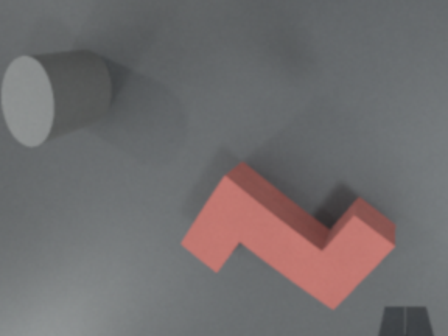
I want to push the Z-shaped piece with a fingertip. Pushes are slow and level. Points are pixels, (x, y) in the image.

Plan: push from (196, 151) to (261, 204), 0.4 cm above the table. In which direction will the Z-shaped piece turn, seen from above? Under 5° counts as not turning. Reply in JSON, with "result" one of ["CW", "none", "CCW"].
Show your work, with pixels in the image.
In the image, it goes mostly right.
The center of mass is at (285, 235). Projected to the push's height, it's at (289, 229).
The push's line passes through the center of mass.
Pushing right, through the center of mass, slides it with almost no turn.
Answer: {"result": "none"}
